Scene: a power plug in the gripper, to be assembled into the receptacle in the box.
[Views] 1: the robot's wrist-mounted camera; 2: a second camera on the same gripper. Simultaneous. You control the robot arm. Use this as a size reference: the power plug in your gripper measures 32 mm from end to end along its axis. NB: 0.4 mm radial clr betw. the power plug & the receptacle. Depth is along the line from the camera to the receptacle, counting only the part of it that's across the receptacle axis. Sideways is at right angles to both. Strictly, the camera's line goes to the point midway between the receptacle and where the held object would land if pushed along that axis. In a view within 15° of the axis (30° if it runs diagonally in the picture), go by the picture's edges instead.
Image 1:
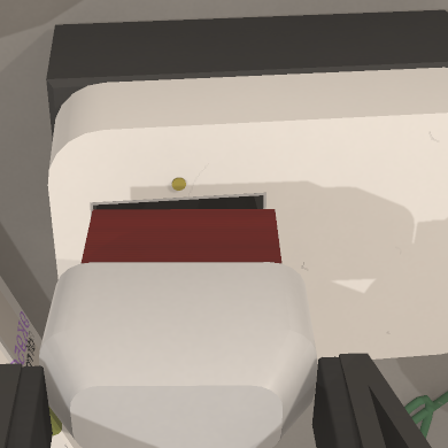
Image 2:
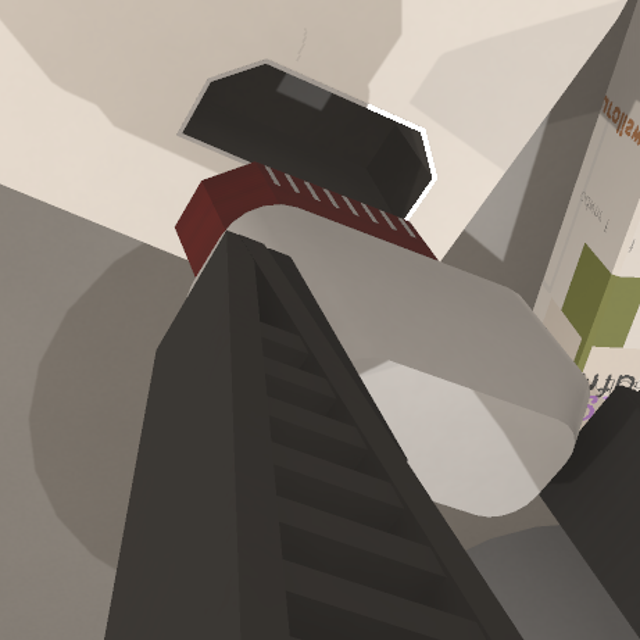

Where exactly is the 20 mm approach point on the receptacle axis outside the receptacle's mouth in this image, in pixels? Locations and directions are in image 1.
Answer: (191, 317)
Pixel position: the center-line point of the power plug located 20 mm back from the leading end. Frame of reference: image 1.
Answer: (180, 338)
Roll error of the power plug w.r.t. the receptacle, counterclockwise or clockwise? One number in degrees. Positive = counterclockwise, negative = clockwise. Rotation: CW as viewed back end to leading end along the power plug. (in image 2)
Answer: 0
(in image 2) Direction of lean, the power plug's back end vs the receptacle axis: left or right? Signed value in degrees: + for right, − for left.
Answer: 4
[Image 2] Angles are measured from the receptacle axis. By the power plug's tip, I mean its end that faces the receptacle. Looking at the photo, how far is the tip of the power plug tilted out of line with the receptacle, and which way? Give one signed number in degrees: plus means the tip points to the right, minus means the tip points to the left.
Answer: -4°
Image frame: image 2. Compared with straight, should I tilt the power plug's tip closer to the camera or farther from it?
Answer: Farther from the camera.
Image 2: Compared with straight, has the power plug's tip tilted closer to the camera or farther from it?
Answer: Closer to the camera.
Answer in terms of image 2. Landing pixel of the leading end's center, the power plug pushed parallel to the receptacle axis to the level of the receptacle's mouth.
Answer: (288, 185)
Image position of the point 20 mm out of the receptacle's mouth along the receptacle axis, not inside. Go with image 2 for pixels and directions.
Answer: (366, 232)
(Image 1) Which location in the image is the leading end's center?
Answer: (184, 234)
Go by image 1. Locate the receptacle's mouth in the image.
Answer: (179, 226)
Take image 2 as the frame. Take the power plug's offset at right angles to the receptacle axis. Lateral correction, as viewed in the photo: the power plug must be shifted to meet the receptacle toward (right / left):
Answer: Right
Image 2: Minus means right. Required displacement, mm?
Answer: -4.2 mm
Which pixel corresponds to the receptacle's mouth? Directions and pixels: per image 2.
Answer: (317, 139)
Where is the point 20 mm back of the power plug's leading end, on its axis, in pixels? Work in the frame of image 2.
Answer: (379, 349)
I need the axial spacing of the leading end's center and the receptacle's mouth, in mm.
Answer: 9.6 mm
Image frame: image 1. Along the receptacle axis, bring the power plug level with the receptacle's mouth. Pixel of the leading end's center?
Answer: (179, 196)
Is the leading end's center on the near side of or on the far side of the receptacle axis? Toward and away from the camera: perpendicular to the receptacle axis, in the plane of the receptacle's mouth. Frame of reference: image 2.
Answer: far side
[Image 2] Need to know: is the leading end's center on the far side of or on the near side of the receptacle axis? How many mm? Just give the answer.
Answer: far side, 3.1 mm
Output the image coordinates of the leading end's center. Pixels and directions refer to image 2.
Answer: (308, 229)
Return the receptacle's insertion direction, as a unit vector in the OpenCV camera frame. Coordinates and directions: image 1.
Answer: [-0.10, -0.48, 0.87]
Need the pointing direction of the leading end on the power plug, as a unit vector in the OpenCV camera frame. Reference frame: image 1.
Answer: [0.00, -0.48, 0.88]
